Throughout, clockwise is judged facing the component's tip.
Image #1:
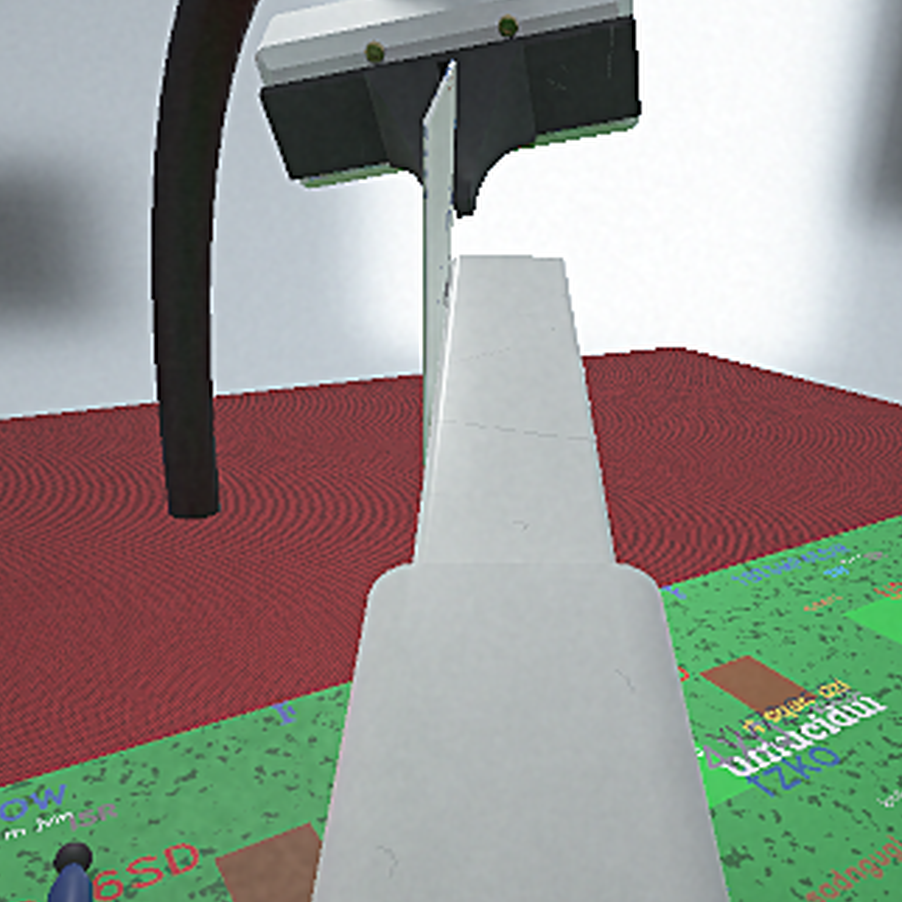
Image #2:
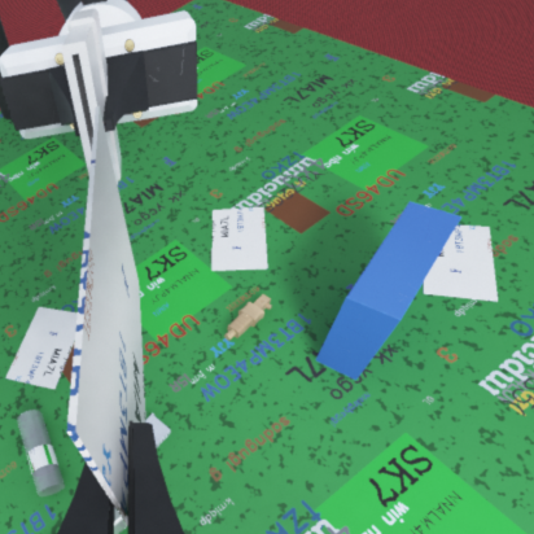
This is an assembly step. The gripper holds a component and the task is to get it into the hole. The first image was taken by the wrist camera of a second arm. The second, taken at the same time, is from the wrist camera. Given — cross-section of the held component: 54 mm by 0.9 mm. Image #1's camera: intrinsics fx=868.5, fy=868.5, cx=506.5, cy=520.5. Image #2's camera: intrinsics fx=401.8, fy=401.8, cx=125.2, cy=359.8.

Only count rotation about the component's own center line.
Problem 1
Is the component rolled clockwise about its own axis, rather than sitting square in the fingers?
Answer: Yes
